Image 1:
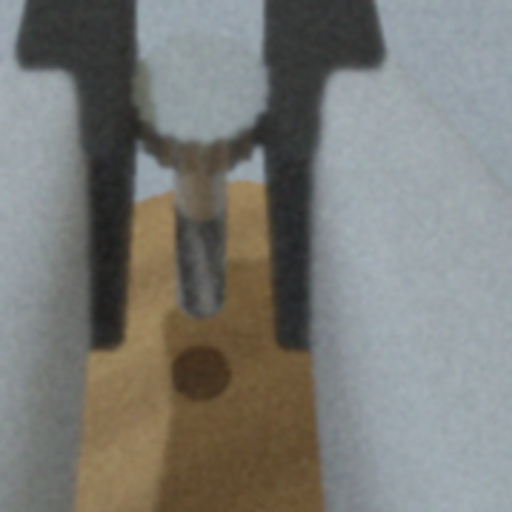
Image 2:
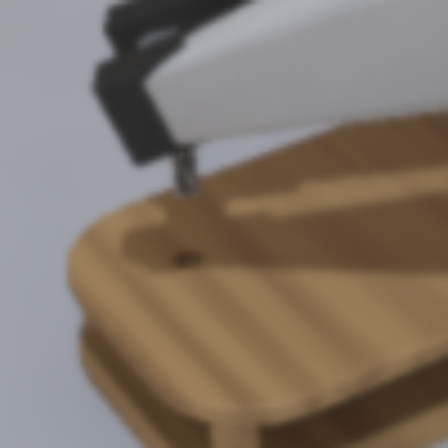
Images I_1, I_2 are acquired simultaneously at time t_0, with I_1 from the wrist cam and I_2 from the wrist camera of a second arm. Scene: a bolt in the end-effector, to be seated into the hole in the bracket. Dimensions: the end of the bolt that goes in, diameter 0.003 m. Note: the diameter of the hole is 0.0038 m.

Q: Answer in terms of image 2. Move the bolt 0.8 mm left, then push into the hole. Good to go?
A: Yes. It's already straight, so go ahead.
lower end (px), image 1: (200, 298)
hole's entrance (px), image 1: (201, 372)
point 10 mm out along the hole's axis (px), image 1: (201, 277)
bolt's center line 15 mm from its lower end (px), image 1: (200, 131)
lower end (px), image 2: (187, 190)
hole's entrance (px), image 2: (188, 259)
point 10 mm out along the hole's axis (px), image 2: (179, 185)
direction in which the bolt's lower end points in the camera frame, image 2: [0.10, 0.89, 0.44]
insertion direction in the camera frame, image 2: [0.10, 0.89, 0.44]
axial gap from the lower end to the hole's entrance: 9.3 mm
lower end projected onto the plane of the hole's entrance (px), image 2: (196, 259)
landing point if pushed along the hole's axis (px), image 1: (200, 385)
